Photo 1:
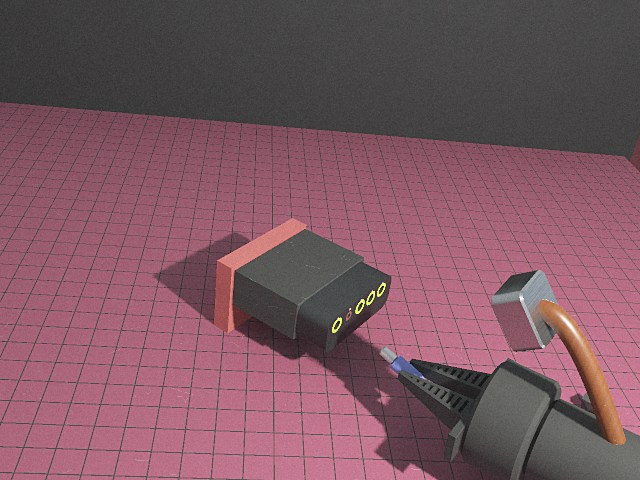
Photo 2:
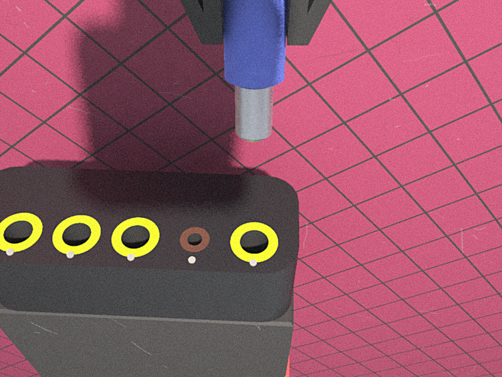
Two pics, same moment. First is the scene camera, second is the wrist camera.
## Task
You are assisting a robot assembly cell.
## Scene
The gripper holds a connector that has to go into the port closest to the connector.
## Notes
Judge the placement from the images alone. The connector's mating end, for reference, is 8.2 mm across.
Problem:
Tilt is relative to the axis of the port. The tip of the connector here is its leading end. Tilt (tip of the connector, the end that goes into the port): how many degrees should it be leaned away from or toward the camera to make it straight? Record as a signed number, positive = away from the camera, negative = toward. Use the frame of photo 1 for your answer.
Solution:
13°
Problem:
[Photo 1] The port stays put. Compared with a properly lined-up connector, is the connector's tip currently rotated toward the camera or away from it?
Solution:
The tip is rotated 13° toward the camera.
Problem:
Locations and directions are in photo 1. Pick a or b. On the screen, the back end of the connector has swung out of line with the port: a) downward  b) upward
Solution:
a
